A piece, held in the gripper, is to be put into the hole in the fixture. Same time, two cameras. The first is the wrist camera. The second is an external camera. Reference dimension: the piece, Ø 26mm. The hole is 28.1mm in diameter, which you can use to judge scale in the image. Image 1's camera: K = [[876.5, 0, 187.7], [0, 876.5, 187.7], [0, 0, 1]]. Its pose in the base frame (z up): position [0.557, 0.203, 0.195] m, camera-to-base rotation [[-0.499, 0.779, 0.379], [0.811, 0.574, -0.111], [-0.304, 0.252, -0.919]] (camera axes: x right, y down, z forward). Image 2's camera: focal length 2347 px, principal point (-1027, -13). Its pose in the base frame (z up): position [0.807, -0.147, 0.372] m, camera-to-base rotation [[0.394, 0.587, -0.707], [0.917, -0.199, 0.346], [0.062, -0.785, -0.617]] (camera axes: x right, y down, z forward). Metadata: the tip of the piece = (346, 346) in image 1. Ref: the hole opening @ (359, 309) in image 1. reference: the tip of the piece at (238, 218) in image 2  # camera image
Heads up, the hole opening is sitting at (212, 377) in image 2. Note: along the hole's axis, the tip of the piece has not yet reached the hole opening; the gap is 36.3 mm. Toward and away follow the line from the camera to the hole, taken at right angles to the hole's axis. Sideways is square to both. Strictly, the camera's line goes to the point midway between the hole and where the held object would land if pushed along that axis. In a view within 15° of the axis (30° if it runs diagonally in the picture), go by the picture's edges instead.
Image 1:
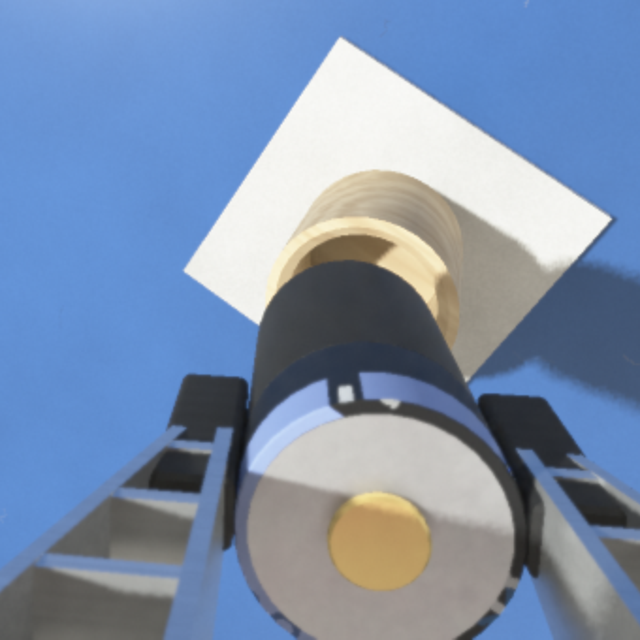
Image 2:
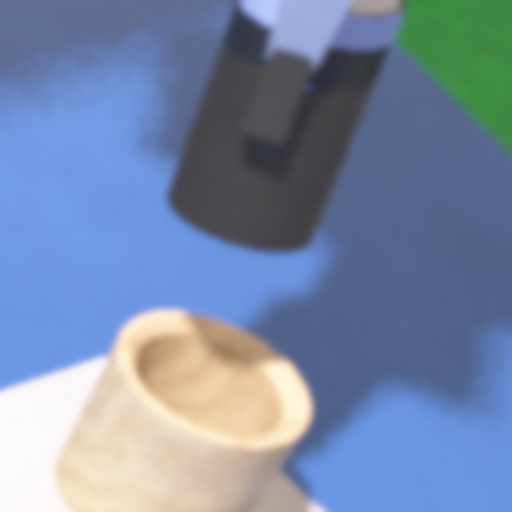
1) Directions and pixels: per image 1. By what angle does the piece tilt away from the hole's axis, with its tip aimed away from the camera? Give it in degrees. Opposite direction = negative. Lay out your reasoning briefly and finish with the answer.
Tip at (346, 346)
50 mm back along its center line: (378, 538)
If it were straight, that would be at (272, 571)
The difference has a component of 63.7 px toward the camera
At about 9.11 px/mm, that's 63.7 / 9.11 = 7.0 mm
Its tail end leans asin(7.0 / 50) = 8° that way, so its tip points away from the camera
Final answer: +8
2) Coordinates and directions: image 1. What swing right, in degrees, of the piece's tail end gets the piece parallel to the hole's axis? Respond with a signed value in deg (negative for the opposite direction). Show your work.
Tip at (346, 346)
50 mm back along its center line: (378, 538)
If it were straight, that would be at (272, 571)
The difference has a component of 89.6 px right
At about 11.43 px/mm, that's 89.6 / 11.43 = 7.8 mm
Its tail end leans asin(7.8 / 50) = 9° that way, so its tip points left
Final answer: -9
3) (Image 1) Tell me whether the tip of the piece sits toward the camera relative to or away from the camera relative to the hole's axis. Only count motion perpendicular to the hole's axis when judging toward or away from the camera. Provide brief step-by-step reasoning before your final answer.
Image 1: tip at (346, 346), hole at (359, 309)
Image 2: tip at (238, 218), hole at (212, 377)
Let g be the gap along the axis, d the offset away from image 1's camera, and s the offset to the right in image 1
s ≈ -0.1 mm
In image 1 it looks 5.7 mm out along the axis: 0.4 g + 0.92 d = 5.7
In image 2 it looks 29.2 mm out along the axis: 0.78 g - 0.1 d + 0.62 s = 29.2
Solving: g = 36.3 mm, d = -9.6 mm
Final answer: toward
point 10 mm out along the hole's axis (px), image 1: (352, 330)
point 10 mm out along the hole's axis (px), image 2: (232, 342)
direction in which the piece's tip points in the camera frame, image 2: [-0.09, 0.89, 0.44]
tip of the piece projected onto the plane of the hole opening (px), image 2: (166, 349)
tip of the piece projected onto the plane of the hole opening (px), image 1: (374, 263)
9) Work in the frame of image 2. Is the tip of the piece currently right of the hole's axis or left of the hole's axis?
left
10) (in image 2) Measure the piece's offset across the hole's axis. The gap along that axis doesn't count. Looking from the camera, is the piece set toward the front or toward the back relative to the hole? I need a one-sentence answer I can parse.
It is set toward the back.
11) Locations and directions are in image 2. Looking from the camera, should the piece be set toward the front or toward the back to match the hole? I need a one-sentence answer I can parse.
It should be set toward the front.
